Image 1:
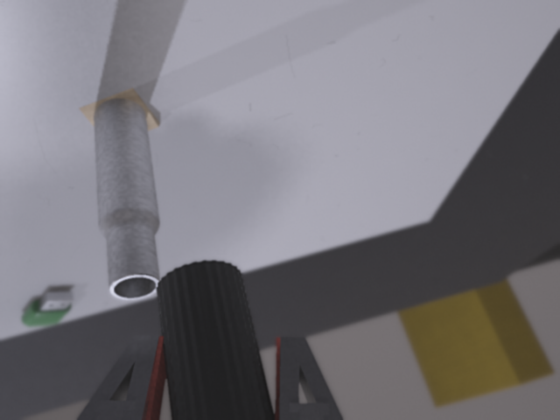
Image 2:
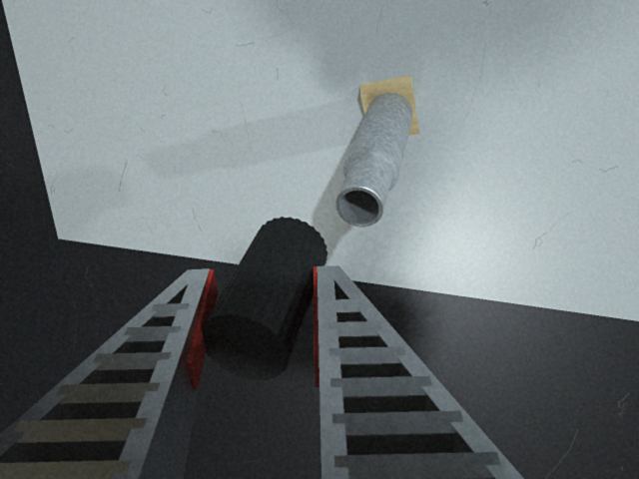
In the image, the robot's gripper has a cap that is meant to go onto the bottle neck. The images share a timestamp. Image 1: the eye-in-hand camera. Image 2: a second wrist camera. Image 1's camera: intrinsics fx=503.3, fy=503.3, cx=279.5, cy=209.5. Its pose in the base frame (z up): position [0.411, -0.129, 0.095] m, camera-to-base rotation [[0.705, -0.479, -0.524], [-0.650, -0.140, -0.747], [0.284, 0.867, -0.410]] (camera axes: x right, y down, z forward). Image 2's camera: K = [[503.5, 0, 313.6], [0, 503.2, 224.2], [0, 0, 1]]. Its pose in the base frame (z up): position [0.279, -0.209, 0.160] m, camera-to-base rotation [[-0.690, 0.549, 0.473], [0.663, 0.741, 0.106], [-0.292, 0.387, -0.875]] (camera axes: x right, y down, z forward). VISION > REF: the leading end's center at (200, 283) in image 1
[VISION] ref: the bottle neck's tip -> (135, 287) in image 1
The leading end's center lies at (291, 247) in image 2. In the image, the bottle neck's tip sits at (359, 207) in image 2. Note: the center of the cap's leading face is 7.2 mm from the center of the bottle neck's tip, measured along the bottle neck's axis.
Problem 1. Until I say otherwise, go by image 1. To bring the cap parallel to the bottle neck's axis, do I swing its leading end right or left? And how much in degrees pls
0°

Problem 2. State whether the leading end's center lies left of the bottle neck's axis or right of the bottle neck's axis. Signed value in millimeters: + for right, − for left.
13.2

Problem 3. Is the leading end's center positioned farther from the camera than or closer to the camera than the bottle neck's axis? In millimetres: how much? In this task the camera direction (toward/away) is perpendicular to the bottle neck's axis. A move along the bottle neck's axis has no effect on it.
Closer, 10.1 mm
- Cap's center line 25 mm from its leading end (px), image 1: (221, 409)
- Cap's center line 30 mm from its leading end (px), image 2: (245, 345)
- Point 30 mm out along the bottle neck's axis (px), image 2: (329, 296)
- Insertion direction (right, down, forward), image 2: [0.25, -0.56, 0.79]
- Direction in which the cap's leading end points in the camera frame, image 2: [0.25, -0.56, 0.79]
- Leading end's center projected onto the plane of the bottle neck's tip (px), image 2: (300, 230)
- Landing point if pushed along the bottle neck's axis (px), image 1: (194, 253)

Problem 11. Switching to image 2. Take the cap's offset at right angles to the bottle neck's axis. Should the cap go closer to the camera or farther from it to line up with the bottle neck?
Closer

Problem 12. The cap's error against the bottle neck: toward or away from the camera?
Away

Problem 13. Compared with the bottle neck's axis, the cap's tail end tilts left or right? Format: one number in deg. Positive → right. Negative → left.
0
